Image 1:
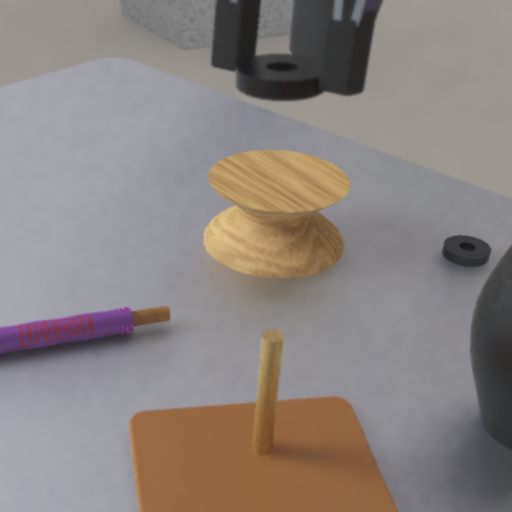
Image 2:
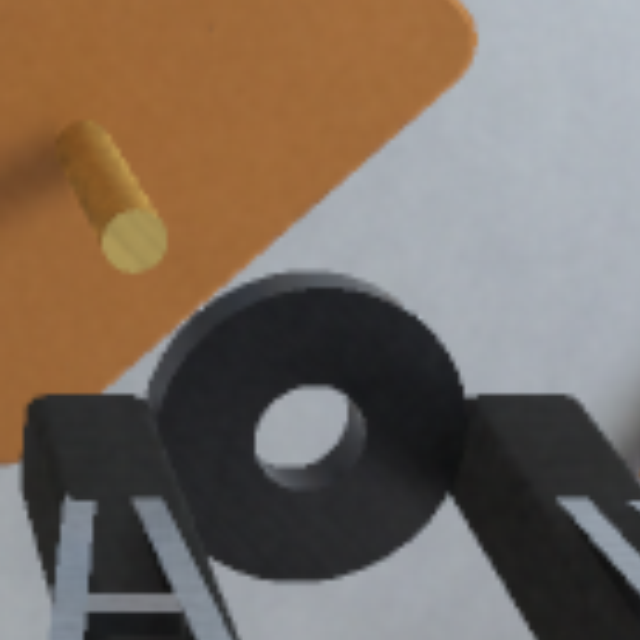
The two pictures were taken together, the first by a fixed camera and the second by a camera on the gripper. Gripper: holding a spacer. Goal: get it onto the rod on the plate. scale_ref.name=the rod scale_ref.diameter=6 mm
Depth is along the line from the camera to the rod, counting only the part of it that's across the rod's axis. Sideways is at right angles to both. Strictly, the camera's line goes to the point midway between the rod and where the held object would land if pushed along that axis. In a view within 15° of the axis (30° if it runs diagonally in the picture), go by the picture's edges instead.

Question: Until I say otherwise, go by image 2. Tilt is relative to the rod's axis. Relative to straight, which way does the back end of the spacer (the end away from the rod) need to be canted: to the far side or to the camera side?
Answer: Camera side
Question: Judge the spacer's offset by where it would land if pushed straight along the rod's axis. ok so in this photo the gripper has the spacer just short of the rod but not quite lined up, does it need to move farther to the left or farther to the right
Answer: farther to the left
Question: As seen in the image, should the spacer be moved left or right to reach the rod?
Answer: Left
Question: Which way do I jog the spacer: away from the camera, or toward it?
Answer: away
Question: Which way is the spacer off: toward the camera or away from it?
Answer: Toward the camera, 4.3 mm.
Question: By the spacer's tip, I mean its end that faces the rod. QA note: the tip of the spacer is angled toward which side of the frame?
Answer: Left
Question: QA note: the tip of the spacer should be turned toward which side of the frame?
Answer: Right
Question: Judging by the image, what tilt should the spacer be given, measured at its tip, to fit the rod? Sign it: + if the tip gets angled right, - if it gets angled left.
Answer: 2°
